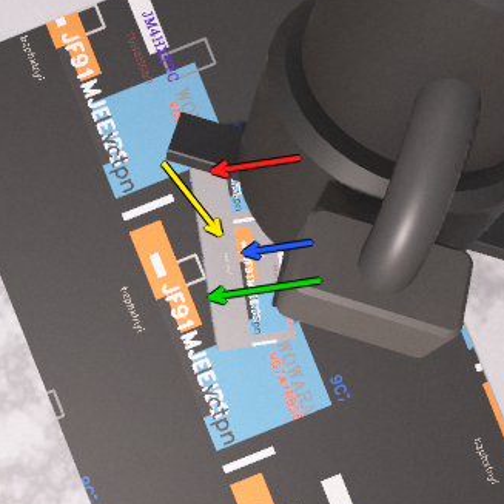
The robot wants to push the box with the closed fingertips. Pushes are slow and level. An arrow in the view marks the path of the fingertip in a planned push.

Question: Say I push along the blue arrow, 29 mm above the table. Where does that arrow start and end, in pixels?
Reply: From (310, 242) to (245, 252)

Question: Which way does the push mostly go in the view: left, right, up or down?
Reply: left

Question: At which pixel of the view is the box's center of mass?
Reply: (240, 253)

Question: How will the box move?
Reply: It slides along with almost no turn.
